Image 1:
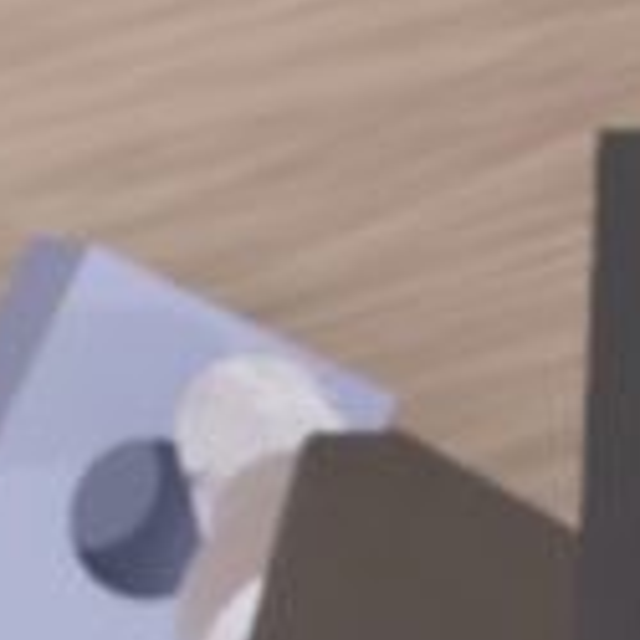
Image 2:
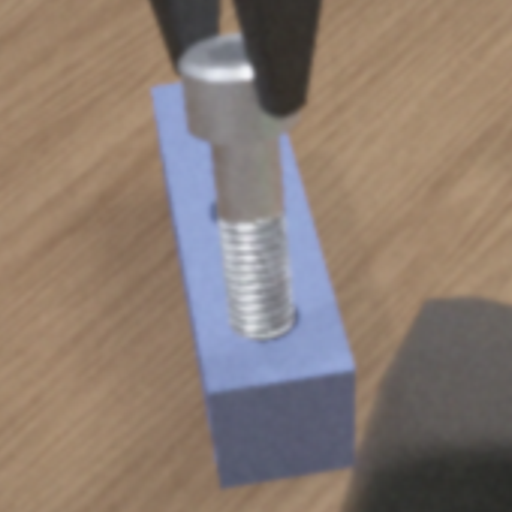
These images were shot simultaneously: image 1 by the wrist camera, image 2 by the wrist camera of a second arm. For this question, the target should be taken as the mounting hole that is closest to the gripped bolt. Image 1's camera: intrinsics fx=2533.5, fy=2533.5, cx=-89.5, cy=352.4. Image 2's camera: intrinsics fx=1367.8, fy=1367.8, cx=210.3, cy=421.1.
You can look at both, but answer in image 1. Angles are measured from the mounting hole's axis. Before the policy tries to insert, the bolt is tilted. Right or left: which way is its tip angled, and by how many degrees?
Right, 7 degrees

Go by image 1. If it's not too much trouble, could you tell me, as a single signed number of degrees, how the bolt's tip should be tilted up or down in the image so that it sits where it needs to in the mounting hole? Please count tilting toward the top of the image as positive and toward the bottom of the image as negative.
-12°

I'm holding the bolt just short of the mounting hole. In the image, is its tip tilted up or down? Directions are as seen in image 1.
Up

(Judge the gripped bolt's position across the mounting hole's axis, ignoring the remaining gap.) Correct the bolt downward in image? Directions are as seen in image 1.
Yes

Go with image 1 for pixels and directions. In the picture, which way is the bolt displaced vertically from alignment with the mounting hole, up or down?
Up

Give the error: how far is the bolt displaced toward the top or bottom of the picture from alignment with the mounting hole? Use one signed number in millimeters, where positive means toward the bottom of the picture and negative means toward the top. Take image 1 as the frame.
-8.2 mm

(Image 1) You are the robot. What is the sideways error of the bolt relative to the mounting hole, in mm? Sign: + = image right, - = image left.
+6.1 mm
